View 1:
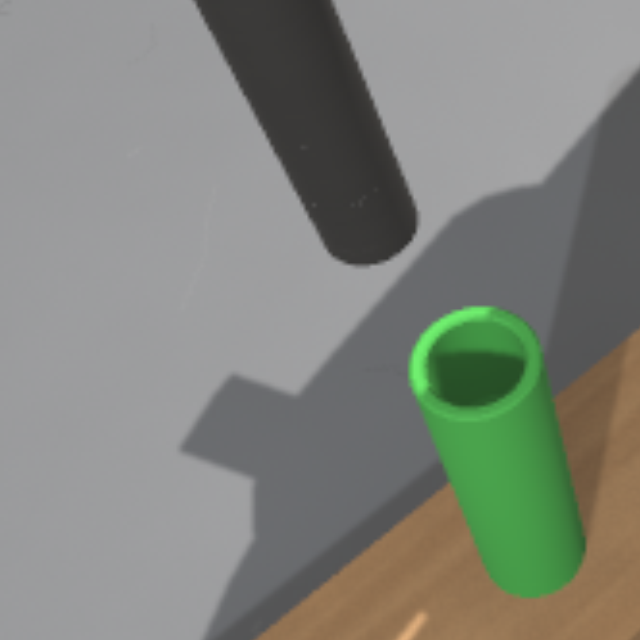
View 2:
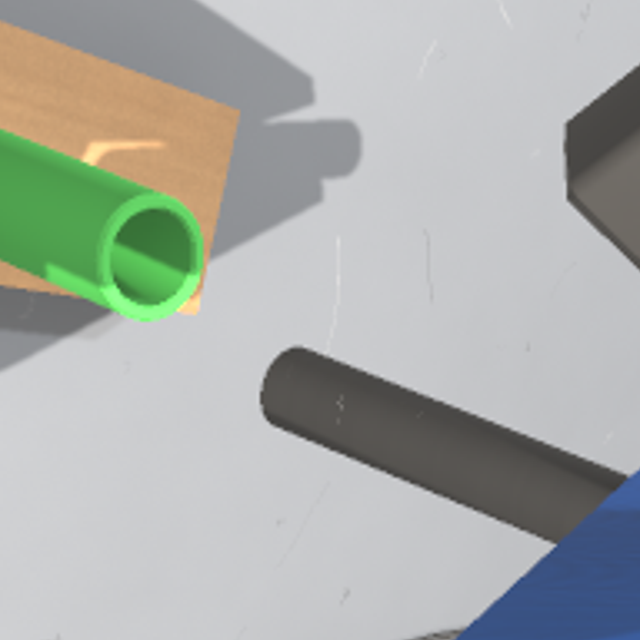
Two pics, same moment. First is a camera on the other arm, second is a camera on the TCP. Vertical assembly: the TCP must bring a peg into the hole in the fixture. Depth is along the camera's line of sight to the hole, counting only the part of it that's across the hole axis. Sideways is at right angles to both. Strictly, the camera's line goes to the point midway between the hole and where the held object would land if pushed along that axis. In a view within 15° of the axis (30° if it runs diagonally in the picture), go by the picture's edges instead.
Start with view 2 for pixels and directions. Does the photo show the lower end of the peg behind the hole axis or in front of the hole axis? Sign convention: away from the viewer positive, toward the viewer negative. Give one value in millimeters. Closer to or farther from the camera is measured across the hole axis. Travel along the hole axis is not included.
4.4
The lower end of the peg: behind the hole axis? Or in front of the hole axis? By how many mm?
4.4 mm behind
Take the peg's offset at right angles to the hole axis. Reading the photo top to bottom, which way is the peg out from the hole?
Toward the bottom
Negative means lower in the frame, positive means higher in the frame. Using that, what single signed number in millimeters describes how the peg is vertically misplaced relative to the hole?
-7.2 mm
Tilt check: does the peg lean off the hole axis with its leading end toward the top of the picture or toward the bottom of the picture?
Down
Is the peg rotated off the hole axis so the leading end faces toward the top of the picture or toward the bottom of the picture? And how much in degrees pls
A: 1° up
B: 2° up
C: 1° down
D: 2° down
D
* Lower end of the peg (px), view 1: (370, 224)
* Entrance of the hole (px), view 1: (475, 360)
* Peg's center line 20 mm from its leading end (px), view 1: (309, 96)
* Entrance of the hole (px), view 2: (155, 259)
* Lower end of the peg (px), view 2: (291, 387)
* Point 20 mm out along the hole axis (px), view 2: (289, 316)
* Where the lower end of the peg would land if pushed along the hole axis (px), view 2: (161, 329)
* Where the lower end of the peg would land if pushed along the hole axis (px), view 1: (410, 332)
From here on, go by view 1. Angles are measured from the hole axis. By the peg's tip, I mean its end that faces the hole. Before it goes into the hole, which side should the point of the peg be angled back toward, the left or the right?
It should be angled back toward the left.
